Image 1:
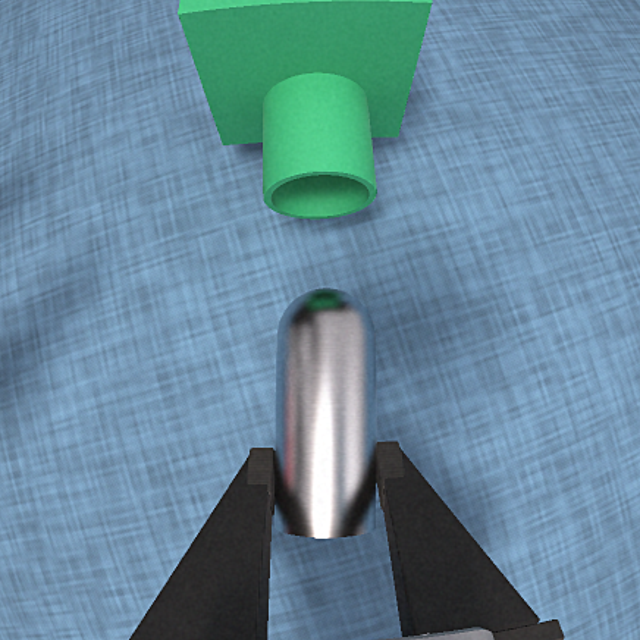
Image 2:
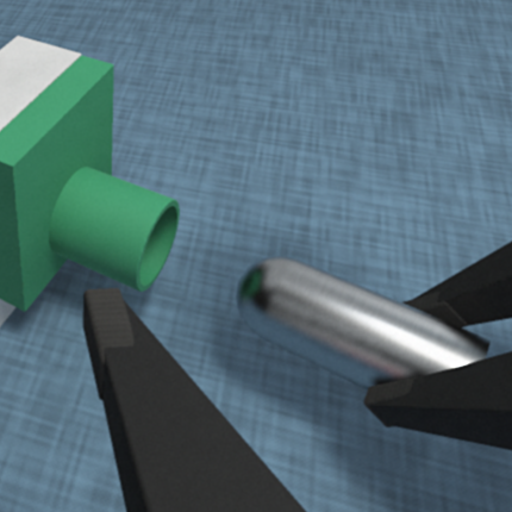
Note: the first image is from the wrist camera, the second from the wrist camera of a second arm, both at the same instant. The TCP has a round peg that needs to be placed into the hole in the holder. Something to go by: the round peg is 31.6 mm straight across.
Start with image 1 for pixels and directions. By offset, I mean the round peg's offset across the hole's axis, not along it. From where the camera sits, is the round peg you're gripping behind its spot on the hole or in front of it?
Behind

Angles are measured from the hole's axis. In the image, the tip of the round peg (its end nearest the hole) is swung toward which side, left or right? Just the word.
right

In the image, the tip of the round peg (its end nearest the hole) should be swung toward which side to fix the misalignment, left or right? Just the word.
left
